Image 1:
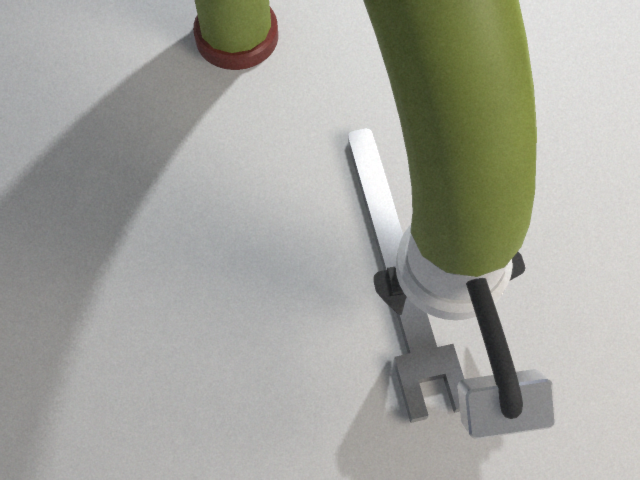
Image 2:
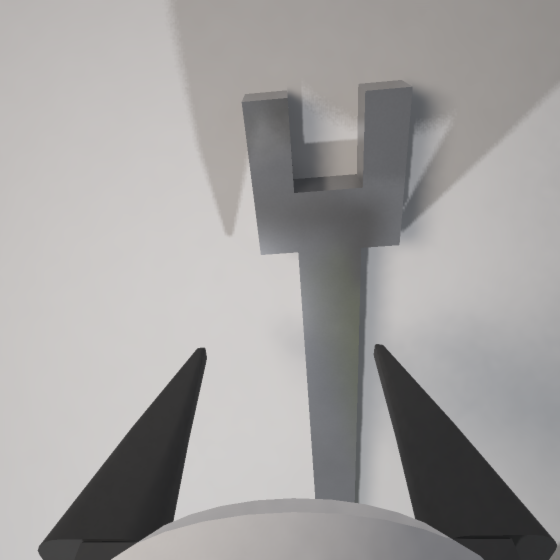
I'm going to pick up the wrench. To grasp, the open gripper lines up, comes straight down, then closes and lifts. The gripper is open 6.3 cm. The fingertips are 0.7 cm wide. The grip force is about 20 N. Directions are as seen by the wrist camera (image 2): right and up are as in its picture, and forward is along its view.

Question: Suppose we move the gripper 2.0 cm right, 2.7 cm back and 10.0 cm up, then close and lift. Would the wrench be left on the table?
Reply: Yes

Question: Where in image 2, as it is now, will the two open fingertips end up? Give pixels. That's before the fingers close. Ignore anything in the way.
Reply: (256, 48) and (459, 41)

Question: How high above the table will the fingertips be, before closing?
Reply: 0.4 cm

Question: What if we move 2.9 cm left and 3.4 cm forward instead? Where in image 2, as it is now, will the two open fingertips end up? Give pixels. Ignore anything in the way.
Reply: (156, 340) and (294, 337)
